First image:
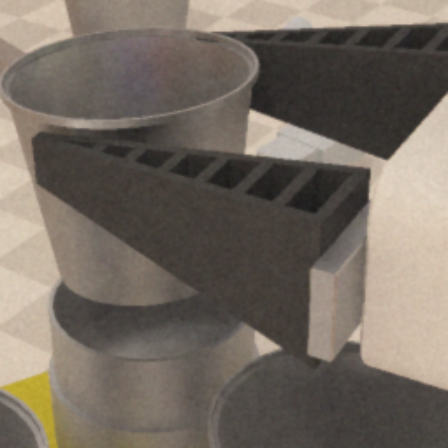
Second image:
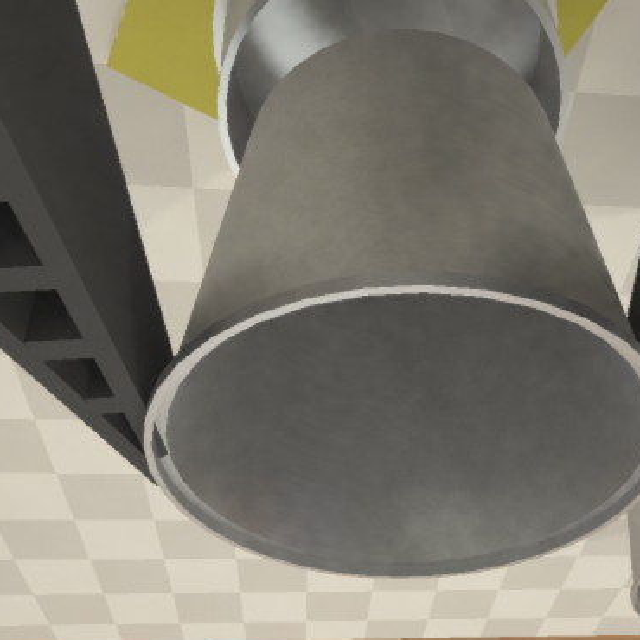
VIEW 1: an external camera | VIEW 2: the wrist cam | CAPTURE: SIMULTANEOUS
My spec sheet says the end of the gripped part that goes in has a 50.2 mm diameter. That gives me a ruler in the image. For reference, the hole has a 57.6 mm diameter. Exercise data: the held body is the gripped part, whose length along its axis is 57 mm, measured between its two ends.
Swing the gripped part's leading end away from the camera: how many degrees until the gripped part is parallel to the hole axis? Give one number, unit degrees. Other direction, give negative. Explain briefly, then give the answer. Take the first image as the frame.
Leading end at (146, 260)
50 mm back along its center line: (130, 96)
If it were straight, that would be at (138, 102)
The difference has a component of 7.1 px away from the camera
At about 1.69 px/mm, that's 7.1 / 1.69 = 4.2 mm
Its tail end leans asin(4.2 / 50) = 5° that way, so its leading end points towards the camera
=> +5
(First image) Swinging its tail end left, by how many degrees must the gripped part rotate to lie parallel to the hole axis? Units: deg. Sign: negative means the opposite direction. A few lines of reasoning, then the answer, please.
Leading end at (146, 260)
50 mm back along its center line: (130, 96)
If it were straight, that would be at (138, 102)
The difference has a component of 7.2 px left
At about 3.78 px/mm, that's 7.2 / 3.78 = 1.9 mm
Its tail end leans asin(1.9 / 50) = 2° that way, so its leading end points right
=> -2
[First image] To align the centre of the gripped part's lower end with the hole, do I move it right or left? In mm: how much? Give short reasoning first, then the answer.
Leading end at (146, 260), hole at (151, 298)
Gap along the axis ≈ 13.0 mm
Pushed straight in, it lands at (148, 297)
Its miss has a component of 2.9 px left
Scale that way ≈ 3.43 px/mm
Offset = 2.9 / 3.43 = 0.8 mm
=> Right, 0.8 mm
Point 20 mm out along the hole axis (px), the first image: (148, 240)
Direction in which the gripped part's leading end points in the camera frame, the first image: [0.06, 0.86, 0.51]
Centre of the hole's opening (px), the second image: (394, 127)
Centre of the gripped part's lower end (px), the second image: (401, 178)
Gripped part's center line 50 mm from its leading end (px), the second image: (408, 426)
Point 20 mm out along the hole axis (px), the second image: (402, 200)
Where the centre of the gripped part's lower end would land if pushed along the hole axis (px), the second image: (396, 132)
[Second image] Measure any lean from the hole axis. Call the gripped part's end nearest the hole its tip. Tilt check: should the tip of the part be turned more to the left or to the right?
left
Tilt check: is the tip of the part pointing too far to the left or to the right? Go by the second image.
right
